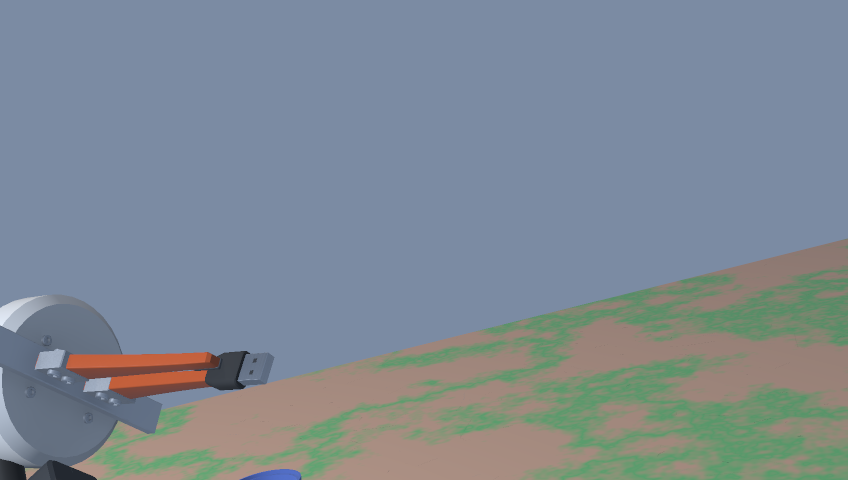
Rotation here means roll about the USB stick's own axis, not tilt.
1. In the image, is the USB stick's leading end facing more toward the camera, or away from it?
toward

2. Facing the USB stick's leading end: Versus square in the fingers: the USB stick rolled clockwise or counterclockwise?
clockwise

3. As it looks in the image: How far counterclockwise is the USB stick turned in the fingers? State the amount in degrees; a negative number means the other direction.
-6

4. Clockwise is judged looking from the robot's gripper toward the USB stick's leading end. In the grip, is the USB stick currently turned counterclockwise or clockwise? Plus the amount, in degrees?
6° counterclockwise

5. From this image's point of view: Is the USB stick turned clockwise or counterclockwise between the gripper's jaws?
clockwise
